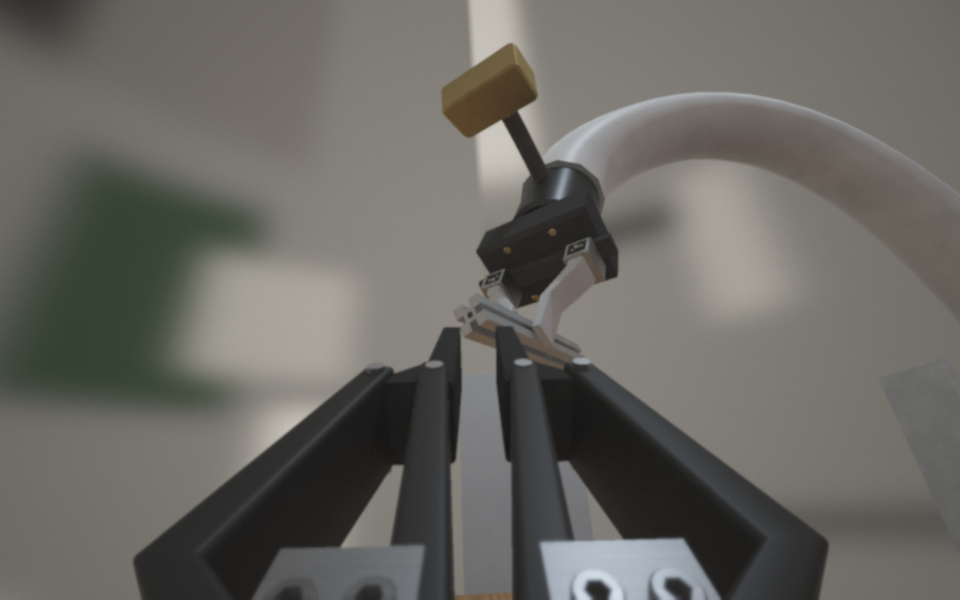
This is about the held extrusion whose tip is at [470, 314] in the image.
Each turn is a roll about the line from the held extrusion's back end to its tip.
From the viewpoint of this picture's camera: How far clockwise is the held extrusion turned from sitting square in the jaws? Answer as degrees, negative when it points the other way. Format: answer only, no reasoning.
-19

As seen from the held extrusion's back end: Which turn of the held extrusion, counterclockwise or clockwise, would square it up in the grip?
Counterclockwise
